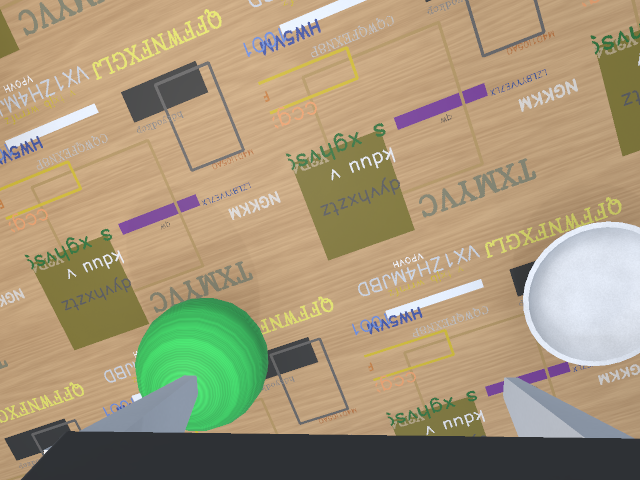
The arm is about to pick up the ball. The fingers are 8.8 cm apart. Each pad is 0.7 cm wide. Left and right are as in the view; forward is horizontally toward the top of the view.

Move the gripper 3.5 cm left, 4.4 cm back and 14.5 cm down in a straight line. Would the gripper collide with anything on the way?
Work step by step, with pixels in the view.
Path of the gripper's tip: [347, 385] to [286, 328]
Height above the table: 15.1 cm to 0.5 cm
After 9.7 cm, a finger hits the ball at [203, 347].
Answer: Yes.
